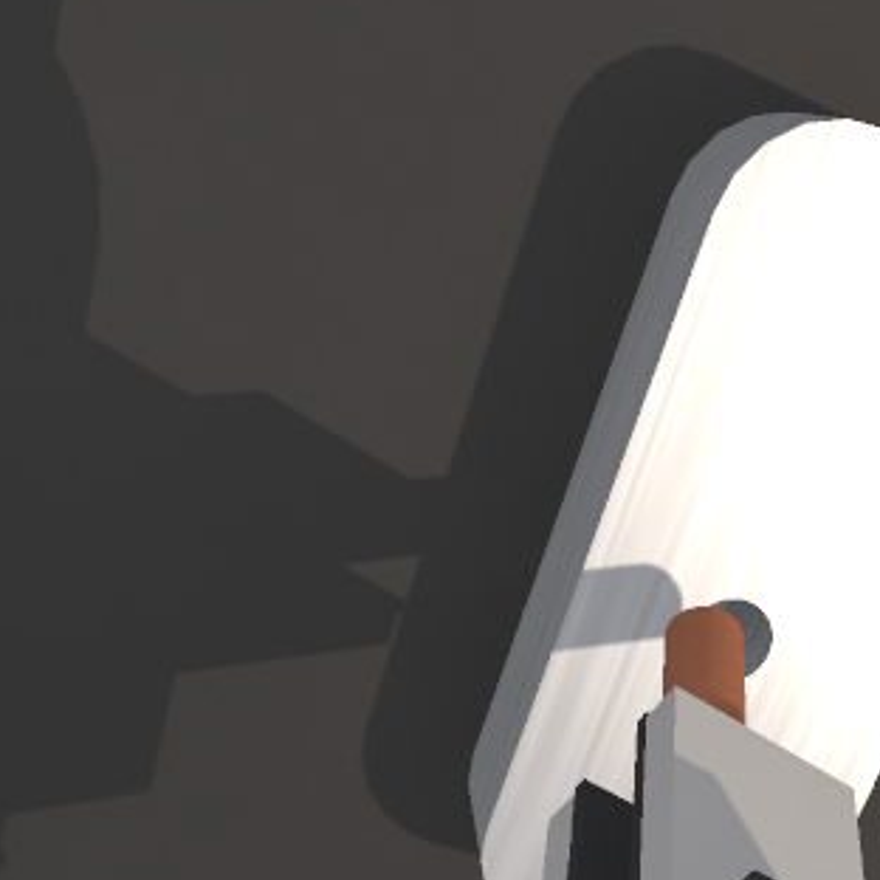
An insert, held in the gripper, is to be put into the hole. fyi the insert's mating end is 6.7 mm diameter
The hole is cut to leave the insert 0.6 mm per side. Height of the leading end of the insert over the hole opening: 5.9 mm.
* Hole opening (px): [730, 641]
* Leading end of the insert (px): [703, 638]
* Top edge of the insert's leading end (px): [703, 606]
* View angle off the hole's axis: 24.7°
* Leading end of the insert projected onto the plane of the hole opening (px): [689, 615]
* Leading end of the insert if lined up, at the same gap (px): [746, 665]
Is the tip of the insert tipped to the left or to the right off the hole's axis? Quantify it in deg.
11.7° right
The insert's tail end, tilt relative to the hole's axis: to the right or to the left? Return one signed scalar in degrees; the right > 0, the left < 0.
-11.7
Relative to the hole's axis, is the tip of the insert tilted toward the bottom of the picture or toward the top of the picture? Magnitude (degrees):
16.3° up
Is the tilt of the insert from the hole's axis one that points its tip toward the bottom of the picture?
No
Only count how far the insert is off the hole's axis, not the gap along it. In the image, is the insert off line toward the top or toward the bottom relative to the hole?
Toward the top
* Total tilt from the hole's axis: 20.2°
